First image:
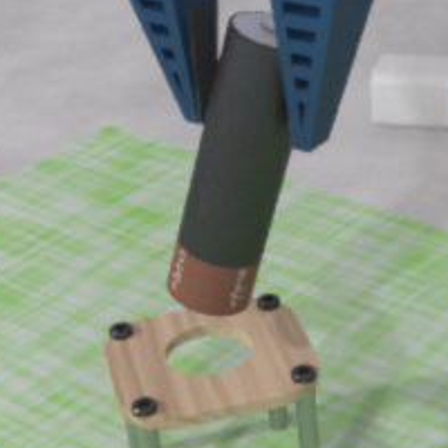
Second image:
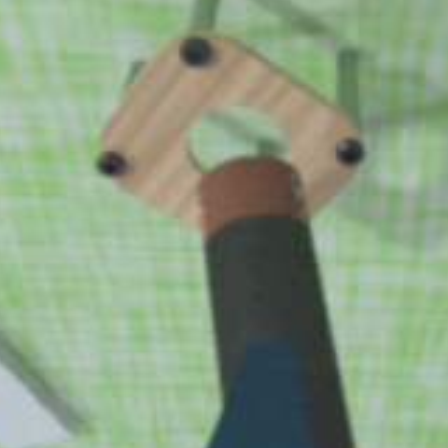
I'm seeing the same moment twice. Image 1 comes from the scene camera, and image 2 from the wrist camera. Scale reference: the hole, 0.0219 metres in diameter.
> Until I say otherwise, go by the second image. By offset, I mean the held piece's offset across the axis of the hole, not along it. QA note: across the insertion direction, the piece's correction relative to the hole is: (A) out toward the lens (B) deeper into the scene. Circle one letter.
B
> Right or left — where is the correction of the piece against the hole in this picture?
Left
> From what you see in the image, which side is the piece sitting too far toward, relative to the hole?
The right
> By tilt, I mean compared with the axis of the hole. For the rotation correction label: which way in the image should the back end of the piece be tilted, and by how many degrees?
Left, 12°
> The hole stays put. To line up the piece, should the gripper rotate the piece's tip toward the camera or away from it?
Rotate the tip 13° away from the camera.
